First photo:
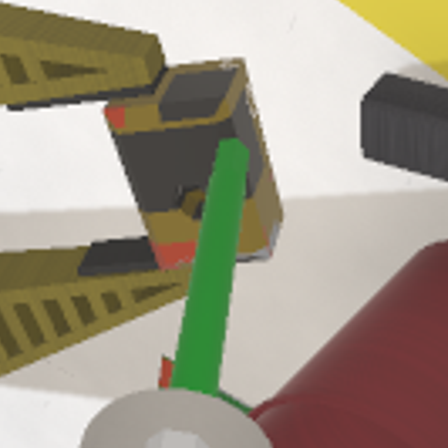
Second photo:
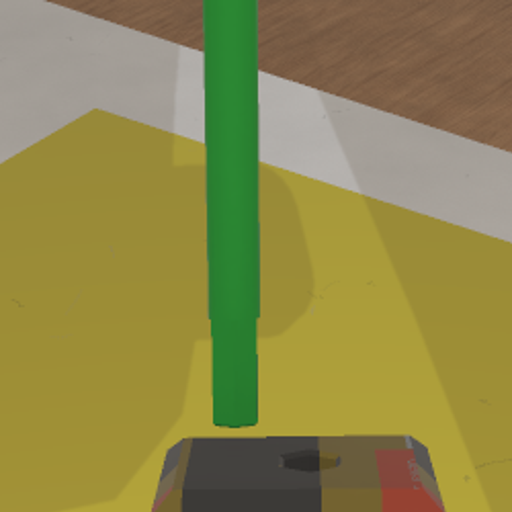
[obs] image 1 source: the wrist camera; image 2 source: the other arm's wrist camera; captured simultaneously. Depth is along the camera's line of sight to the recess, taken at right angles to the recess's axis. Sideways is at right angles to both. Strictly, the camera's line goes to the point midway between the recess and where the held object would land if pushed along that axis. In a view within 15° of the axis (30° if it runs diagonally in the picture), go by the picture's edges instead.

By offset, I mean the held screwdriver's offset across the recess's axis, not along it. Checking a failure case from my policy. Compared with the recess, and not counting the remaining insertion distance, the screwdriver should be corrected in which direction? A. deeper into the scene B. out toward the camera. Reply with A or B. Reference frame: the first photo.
A
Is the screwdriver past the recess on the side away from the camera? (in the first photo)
No
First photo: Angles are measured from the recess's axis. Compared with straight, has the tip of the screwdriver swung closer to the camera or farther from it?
farther
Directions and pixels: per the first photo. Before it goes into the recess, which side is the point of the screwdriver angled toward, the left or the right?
It's angled toward the left.
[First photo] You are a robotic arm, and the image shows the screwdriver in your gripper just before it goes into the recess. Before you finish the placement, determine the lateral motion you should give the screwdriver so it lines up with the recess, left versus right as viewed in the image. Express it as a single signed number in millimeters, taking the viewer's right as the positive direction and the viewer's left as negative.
-2.4 mm
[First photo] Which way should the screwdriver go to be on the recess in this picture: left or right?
left
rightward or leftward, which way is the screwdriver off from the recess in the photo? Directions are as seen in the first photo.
rightward
